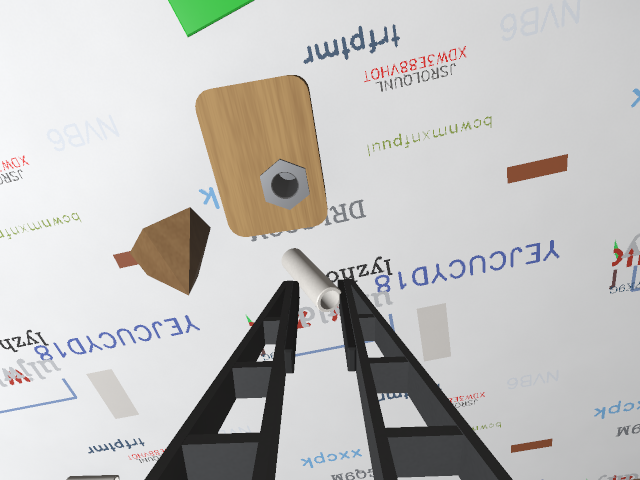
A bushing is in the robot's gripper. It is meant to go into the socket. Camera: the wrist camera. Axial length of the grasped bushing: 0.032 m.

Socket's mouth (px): (284, 185)
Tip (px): (292, 259)
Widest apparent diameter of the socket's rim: 26 px
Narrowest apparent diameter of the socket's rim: 25 px
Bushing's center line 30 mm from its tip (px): (327, 297)
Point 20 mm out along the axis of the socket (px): (280, 202)
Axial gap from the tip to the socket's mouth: 4 mm
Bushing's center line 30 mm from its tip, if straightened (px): (288, 301)
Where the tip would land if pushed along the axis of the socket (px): (293, 254)
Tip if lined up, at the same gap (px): (284, 188)
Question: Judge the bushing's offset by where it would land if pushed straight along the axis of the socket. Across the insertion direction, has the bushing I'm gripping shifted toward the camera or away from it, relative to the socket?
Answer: It has shifted away from the camera.
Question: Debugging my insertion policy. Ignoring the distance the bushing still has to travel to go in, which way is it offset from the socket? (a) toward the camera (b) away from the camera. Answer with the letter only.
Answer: b
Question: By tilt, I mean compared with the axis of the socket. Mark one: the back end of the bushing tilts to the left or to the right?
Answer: right
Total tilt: 25.0°
